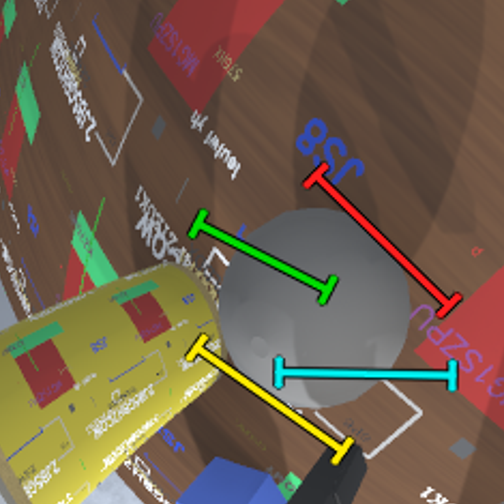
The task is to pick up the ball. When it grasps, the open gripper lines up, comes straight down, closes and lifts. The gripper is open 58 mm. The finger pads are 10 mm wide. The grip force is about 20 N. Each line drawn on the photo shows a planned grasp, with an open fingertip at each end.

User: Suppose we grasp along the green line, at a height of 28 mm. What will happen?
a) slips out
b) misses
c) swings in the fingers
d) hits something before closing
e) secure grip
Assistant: d
